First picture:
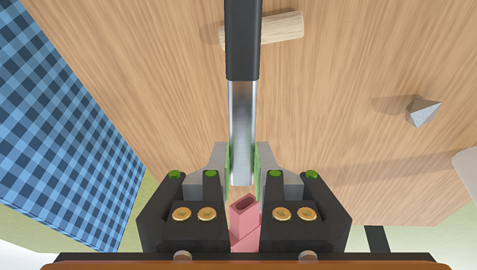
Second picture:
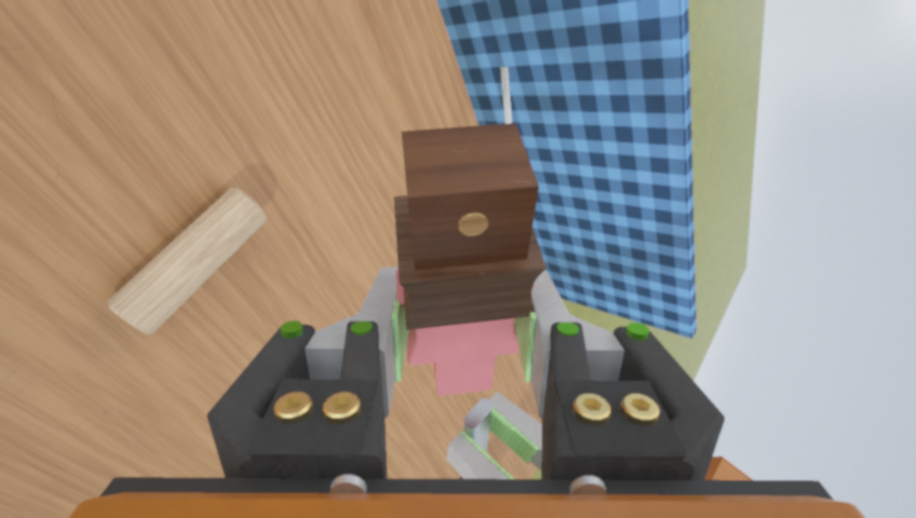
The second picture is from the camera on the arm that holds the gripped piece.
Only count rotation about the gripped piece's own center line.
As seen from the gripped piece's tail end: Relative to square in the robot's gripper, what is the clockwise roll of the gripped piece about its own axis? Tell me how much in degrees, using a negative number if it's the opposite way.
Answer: -7.6
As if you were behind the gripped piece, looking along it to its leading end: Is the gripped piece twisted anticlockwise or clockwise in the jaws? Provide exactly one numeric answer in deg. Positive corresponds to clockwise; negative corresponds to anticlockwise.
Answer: -7.6
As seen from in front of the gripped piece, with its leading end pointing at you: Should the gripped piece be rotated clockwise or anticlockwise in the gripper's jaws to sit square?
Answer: Anticlockwise
